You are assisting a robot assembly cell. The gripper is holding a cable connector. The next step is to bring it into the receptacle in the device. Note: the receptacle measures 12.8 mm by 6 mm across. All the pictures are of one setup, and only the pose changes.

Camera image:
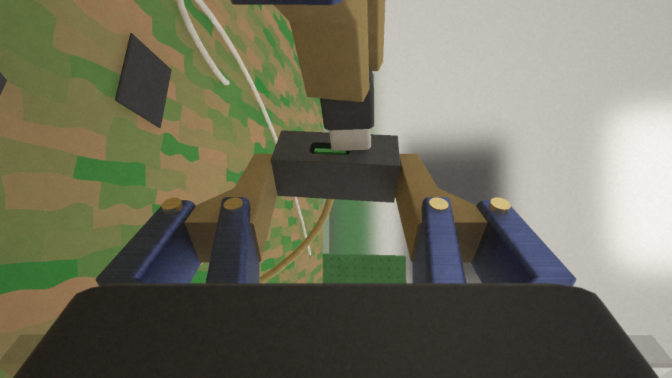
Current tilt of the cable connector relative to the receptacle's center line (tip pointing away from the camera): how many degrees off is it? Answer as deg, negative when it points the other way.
1

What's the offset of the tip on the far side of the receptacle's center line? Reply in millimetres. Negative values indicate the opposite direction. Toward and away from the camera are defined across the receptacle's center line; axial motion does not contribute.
1

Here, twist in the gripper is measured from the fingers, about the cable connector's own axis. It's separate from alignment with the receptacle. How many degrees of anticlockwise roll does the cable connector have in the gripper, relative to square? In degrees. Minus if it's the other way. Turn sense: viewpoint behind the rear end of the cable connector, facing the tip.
15

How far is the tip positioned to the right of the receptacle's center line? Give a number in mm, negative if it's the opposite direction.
7

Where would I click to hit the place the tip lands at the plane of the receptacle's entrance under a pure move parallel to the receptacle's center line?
[351, 146]

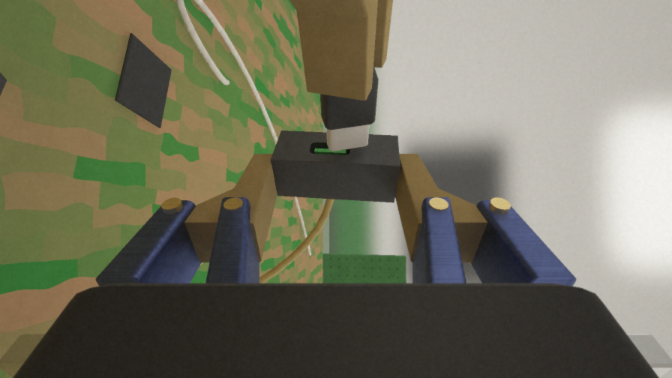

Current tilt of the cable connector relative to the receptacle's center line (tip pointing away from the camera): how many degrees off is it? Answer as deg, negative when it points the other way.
0

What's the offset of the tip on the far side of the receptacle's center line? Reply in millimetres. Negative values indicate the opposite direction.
0

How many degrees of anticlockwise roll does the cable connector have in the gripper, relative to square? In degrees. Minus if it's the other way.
31

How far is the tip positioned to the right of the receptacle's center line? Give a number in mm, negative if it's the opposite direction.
5

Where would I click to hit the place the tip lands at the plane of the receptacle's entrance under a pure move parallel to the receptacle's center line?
[347, 149]

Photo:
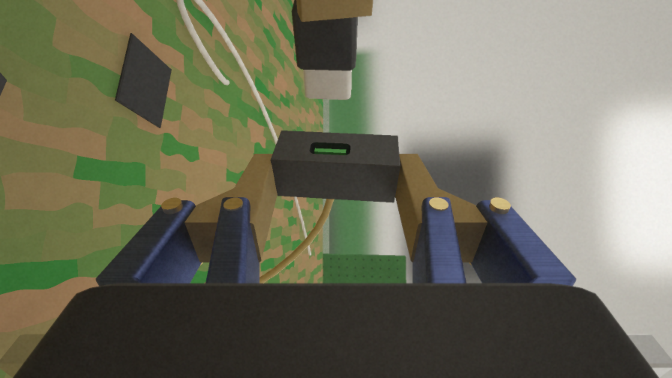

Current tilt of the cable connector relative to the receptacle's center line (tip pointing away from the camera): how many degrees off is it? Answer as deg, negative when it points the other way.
0

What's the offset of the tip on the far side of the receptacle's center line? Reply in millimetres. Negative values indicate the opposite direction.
0

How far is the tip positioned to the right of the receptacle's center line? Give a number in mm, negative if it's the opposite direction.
0

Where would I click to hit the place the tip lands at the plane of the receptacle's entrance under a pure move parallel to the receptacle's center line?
[330, 148]
